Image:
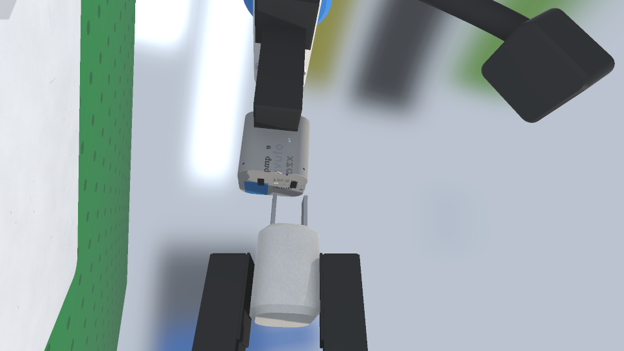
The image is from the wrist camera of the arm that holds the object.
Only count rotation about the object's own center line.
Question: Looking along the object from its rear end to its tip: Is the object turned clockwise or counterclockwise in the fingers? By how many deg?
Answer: clockwise, 11°
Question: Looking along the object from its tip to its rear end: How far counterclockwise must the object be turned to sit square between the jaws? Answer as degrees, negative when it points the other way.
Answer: -11
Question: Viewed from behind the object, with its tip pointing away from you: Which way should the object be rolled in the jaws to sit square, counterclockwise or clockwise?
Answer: counterclockwise
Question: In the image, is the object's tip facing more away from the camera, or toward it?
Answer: away
